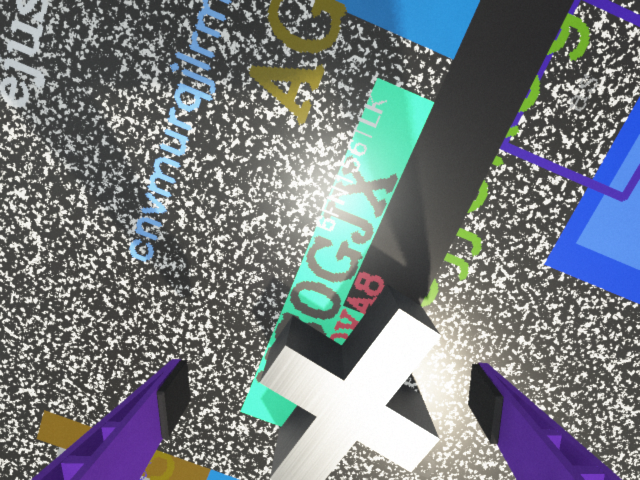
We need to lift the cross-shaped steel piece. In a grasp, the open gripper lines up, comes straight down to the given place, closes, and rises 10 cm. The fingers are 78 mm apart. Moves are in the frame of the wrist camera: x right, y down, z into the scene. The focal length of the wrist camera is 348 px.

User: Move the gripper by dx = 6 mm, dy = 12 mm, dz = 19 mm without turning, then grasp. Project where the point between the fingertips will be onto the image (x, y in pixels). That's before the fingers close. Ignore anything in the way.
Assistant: [343, 394]

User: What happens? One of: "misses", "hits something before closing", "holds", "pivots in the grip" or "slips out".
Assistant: holds

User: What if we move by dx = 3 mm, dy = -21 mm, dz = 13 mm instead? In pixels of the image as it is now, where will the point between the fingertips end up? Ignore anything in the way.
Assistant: [334, 297]

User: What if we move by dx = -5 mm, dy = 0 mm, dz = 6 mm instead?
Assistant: [310, 374]

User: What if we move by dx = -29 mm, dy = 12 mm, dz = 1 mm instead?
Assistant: [224, 423]
